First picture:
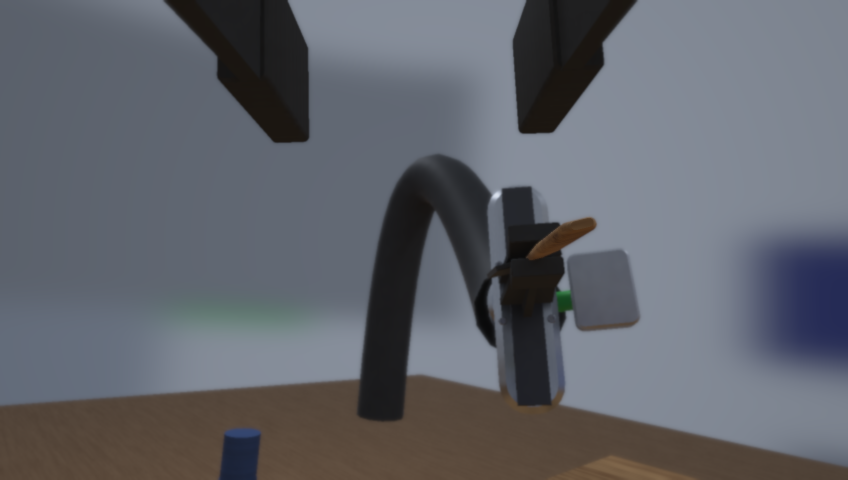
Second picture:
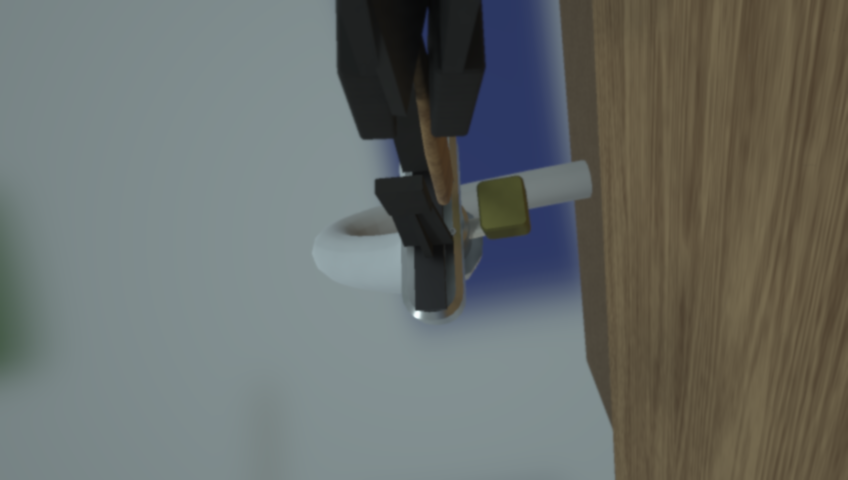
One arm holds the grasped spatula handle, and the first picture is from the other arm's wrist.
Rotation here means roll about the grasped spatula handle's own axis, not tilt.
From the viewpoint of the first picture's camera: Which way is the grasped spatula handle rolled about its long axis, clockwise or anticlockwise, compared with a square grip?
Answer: anticlockwise

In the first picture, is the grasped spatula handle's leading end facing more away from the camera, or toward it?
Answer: toward
